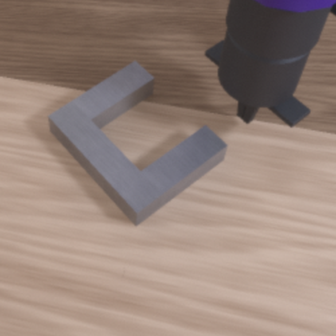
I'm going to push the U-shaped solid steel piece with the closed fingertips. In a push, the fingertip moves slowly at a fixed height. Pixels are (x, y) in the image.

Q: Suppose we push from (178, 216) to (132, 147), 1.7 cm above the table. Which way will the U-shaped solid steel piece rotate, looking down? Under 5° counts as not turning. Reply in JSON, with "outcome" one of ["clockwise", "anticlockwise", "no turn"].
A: {"outcome": "no turn"}
